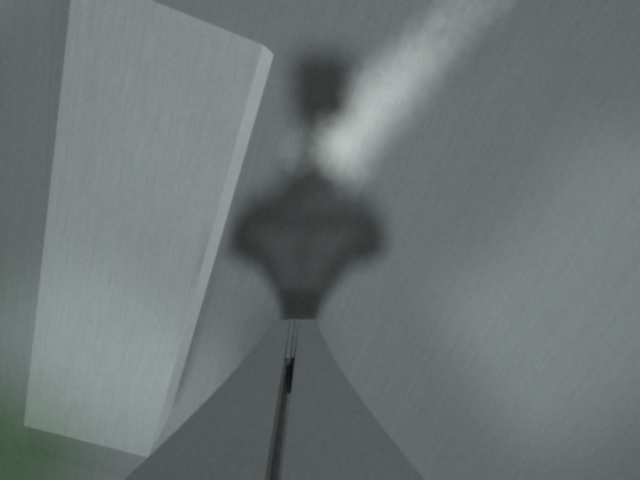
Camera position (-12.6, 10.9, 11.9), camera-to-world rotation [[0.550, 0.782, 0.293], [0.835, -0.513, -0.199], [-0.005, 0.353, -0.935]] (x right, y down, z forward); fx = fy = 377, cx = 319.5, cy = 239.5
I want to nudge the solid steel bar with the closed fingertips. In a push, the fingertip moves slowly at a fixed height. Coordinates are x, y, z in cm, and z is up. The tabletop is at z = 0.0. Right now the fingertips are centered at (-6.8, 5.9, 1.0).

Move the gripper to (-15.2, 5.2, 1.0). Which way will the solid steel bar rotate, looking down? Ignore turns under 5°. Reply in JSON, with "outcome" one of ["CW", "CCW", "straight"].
{"outcome": "CCW"}
